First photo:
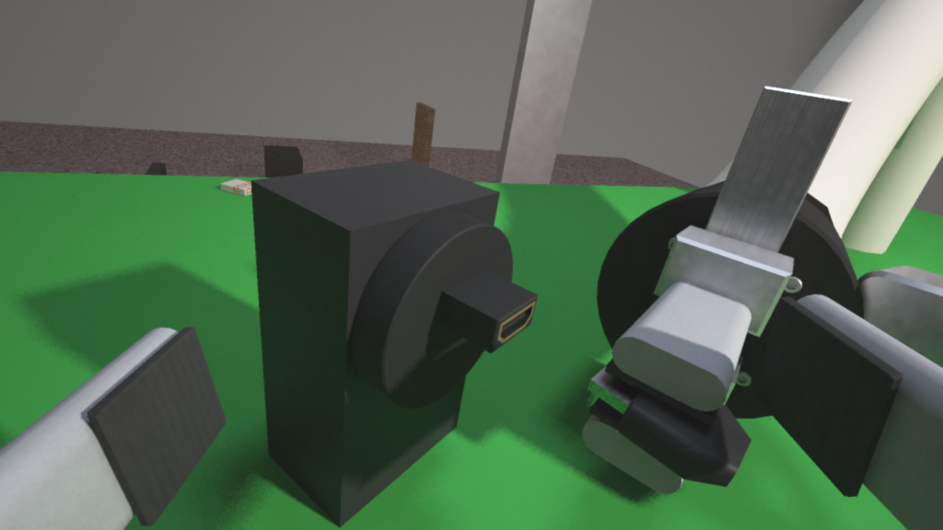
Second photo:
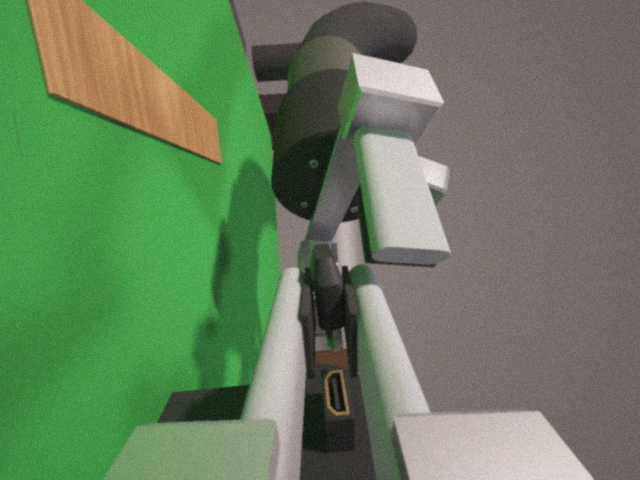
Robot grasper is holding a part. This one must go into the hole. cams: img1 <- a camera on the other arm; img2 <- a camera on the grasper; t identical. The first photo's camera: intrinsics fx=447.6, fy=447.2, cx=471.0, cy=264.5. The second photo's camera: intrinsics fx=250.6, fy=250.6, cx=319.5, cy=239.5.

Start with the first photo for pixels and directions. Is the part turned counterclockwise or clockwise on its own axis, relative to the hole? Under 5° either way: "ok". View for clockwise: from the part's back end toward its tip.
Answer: ok
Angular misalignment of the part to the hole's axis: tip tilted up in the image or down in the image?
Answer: Up
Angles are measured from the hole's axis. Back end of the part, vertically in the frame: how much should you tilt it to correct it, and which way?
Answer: 6°, up
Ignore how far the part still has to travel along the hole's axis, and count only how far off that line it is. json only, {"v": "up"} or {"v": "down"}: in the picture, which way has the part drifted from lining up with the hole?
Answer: {"v": "down"}
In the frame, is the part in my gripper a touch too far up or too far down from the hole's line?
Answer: down
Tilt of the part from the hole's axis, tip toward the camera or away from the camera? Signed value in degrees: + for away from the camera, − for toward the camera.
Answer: 2
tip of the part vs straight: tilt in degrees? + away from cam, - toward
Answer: +2°
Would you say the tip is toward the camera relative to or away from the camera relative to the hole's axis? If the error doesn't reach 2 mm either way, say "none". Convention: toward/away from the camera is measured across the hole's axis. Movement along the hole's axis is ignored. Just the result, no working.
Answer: none
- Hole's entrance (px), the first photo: [516, 323]
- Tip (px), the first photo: [602, 372]
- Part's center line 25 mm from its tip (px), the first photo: [717, 448]
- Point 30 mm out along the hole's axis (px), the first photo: [633, 384]
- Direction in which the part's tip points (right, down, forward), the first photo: [-0.72, -0.45, 0.53]
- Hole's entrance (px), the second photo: [335, 391]
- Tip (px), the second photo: [333, 335]
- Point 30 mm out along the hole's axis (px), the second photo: [332, 323]
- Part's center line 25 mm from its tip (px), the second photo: [323, 263]
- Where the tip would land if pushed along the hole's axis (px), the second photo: [335, 386]
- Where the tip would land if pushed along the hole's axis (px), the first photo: [512, 325]
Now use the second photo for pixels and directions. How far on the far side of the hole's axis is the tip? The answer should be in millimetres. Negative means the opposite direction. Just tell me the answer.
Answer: 2
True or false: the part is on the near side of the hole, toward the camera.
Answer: False
